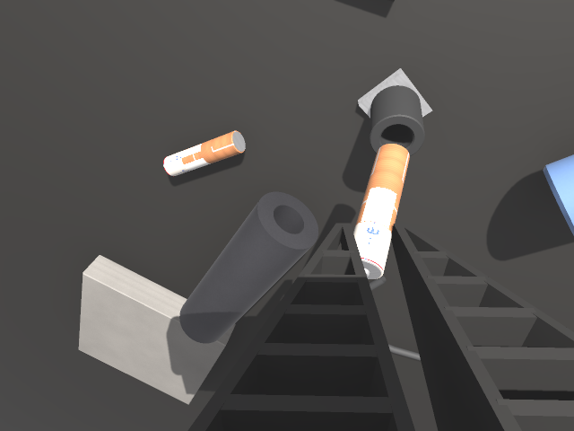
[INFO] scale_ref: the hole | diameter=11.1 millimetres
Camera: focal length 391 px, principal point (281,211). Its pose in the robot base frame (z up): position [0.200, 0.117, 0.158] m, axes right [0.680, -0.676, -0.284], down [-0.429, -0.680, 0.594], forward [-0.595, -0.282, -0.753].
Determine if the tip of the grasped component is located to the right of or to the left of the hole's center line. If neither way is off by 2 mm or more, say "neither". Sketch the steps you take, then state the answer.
Tip at (393,154), hole at (396,138)
Gap along the axis ≈ 12.8 mm
Pushed straight in, it lands at (392,133)
Its miss has a component of 3.9 px left
Scale that way ≈ 2.96 px/mm
Offset = 3.9 / 2.96 = 1.3 mm
So: neither
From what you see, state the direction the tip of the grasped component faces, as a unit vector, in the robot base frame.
[0.25, 0.15, -0.96]
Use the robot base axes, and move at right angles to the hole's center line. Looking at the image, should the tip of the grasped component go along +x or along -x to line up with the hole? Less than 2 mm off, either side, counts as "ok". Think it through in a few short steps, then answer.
Move right ≈ 1.3 mm, along [0.84, -0.54, -0.08]
Move to the far side ≈ 2.5 mm, along [-0.55, -0.83, -0.13]
x: 1.3 × 0.84 + 2.5 × -0.55 = -0.3 mm
So: ok
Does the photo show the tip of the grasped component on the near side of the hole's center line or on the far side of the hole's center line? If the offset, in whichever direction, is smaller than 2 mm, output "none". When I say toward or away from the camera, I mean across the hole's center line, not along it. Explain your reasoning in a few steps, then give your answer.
Tip at (393,154), hole at (396,138)
Gap along the axis ≈ 12.8 mm
Pushed straight in, it lands at (392,133)
Its miss has a component of 6.1 px to the near side
Scale that way ≈ 2.41 px/mm
Offset = 6.1 / 2.41 = 2.5 mm
So: Near side
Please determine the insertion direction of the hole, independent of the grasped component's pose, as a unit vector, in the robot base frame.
[0.00, 0.15, -0.99]
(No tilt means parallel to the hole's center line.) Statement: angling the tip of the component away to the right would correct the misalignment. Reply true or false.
false
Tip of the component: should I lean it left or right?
Left.
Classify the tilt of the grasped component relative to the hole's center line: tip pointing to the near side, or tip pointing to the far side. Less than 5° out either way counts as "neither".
Near side
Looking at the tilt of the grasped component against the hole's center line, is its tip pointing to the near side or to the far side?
Near side
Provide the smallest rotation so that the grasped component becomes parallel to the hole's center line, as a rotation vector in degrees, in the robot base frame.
[0, 14, 2]
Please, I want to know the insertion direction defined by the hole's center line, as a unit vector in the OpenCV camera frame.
[0.18, -0.69, 0.70]
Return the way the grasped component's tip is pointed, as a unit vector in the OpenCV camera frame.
[0.33, -0.78, 0.53]
